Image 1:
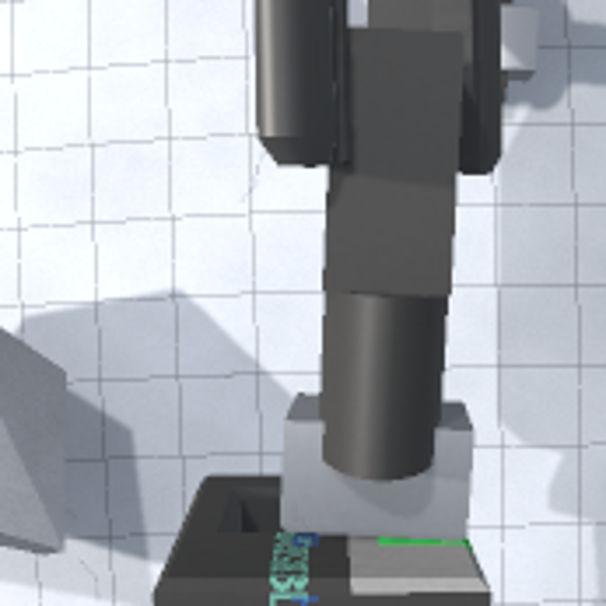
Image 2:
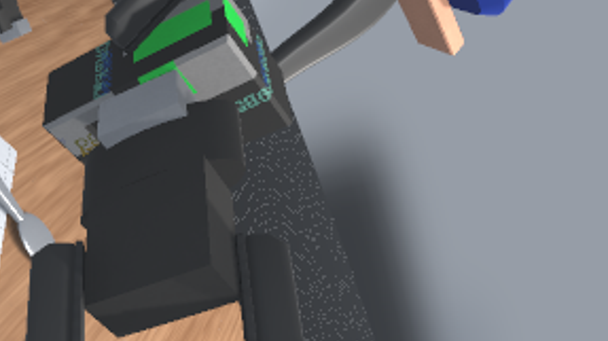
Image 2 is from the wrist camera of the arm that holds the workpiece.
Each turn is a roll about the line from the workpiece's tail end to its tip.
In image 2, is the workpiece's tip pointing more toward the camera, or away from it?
away
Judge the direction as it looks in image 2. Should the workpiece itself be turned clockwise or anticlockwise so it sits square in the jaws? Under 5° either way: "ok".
clockwise
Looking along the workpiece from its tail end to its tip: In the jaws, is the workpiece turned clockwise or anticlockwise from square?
anticlockwise
